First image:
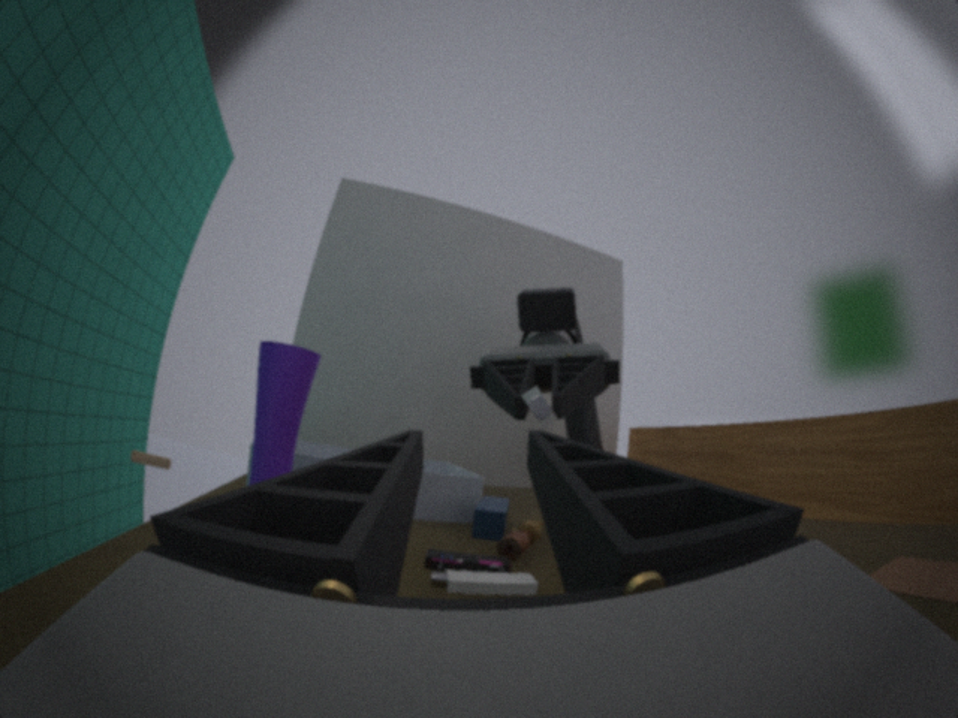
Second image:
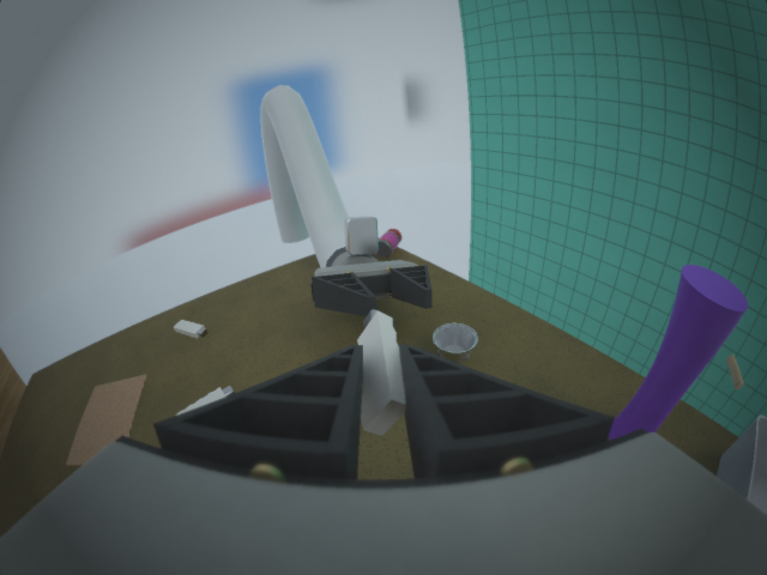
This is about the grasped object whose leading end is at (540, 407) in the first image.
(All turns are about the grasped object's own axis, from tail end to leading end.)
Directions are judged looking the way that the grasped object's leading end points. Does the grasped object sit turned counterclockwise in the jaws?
no
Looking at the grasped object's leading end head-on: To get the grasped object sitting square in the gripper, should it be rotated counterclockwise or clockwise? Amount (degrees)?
clockwise, 31°
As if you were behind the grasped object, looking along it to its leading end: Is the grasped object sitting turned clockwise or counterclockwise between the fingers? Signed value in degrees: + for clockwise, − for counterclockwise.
+31
